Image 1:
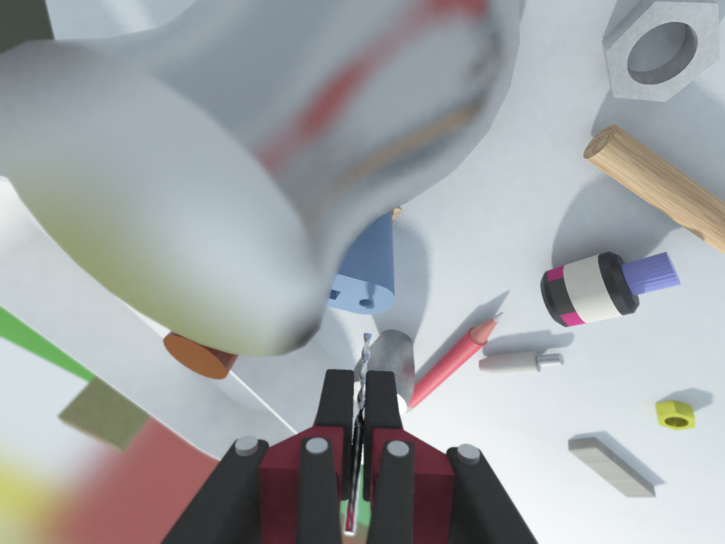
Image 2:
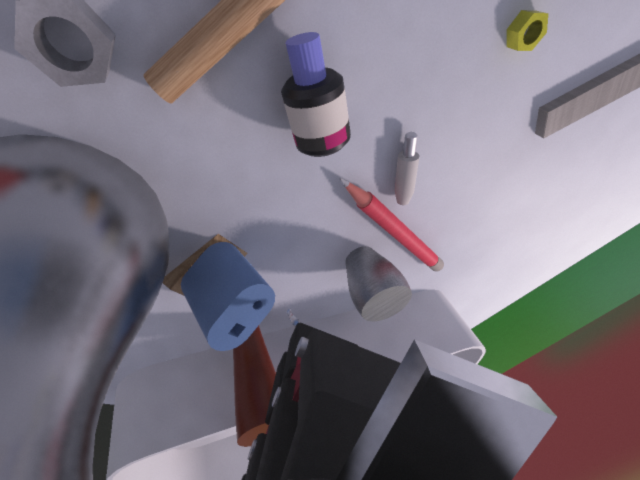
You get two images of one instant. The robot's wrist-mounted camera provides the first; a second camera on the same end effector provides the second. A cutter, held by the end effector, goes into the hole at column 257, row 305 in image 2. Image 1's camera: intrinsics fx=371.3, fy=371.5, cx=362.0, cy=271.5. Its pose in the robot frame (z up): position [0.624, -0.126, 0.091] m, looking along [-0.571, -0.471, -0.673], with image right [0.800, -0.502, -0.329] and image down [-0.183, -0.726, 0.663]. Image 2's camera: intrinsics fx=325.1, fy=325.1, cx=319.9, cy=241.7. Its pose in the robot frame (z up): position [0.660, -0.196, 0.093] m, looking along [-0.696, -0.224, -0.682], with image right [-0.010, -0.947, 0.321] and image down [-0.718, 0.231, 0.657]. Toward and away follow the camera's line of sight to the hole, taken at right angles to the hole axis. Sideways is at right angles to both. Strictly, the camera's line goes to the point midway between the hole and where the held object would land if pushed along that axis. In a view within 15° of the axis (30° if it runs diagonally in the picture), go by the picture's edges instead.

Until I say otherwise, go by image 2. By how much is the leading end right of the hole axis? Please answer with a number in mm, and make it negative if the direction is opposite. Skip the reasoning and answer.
8.1
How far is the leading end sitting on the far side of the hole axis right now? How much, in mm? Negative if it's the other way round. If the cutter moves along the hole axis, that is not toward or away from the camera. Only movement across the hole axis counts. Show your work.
Image 2: leading end at [288, 311], hole at [257, 305]
Image 1: leading end at [367, 334], hole at [365, 303]
Let g be the gap along the axis, d the offset away from image 2's camera, and s the offset to the right in image 2
s ≈ 8.1 mm
In image 2 it looks 9.8 mm out along the axis: 0.71 g + 0.71 d - 0.03 s = 9.8
In image 1 it looks 1.1 mm across the axis (right is positive): -0.62 d + 0.78 s = 1.1
Solving: g = 5.7 mm, d = 8.4 mm
=> 8.4
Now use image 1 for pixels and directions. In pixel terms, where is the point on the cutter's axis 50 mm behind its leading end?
[353, 491]
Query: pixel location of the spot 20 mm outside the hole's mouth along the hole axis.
[364, 356]
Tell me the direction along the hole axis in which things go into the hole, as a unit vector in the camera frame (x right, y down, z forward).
[0.03, -0.80, 0.61]
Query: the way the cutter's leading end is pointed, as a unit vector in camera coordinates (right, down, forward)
[0.09, -0.76, 0.64]
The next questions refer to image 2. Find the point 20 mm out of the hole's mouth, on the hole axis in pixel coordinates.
[281, 336]
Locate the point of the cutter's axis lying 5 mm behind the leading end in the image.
[293, 318]
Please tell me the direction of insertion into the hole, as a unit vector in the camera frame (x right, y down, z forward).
[-0.57, -0.43, 0.71]
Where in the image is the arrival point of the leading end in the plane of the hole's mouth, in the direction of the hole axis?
[281, 303]
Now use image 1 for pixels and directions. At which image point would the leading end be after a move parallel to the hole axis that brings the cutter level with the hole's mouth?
[368, 320]
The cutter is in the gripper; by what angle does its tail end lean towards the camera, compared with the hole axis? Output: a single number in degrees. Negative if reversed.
3
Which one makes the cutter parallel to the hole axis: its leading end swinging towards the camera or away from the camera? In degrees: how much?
Towards, 3 deg
